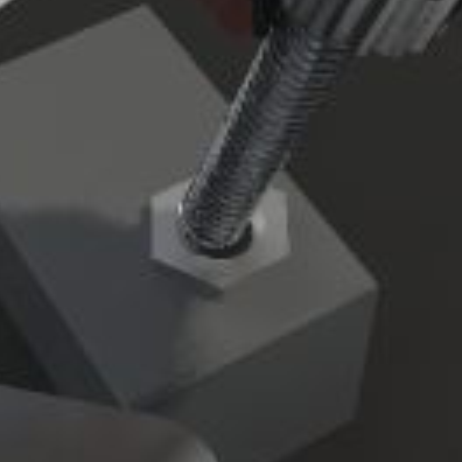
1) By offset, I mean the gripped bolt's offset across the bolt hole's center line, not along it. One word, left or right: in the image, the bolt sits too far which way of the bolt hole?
left

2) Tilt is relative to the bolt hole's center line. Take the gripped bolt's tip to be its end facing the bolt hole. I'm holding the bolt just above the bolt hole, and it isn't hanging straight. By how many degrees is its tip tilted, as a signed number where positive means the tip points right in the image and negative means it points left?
-20°

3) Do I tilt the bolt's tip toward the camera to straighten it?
Yes.

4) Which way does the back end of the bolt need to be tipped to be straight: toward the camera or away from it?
The back end needs to be tipped away from the camera.
